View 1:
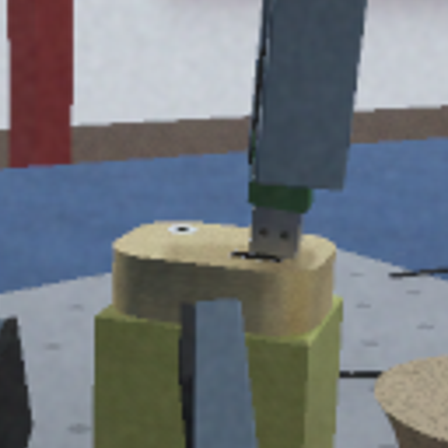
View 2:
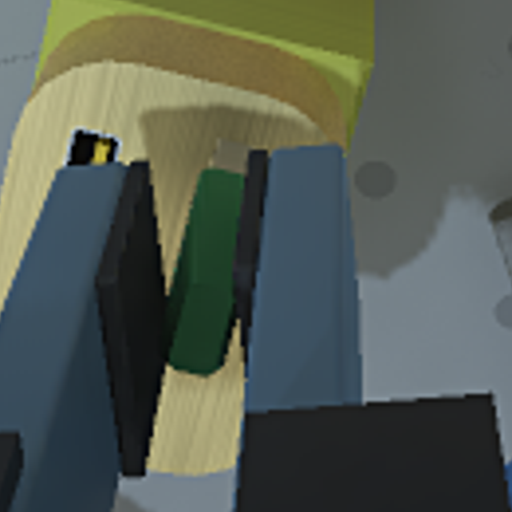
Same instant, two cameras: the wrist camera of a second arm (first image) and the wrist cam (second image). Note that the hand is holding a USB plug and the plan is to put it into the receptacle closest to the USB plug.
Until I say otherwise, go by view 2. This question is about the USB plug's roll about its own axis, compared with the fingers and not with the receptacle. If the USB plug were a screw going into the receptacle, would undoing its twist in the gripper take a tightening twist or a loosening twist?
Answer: It would take a loosening twist of 20 degrees.
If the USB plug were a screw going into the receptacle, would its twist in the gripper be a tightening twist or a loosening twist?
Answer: It would be a tightening twist of 20 degrees.
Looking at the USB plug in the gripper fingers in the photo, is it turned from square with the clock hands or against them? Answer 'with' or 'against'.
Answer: with
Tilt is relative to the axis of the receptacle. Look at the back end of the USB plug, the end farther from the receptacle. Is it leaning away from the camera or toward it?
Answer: Toward it
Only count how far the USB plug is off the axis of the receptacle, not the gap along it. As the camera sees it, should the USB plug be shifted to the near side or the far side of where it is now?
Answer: the far side
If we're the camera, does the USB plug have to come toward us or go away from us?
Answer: away from us
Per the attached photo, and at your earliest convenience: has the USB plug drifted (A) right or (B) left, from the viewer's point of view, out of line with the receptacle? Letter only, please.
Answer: B
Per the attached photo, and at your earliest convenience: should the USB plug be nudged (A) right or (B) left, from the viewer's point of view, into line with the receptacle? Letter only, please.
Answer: A
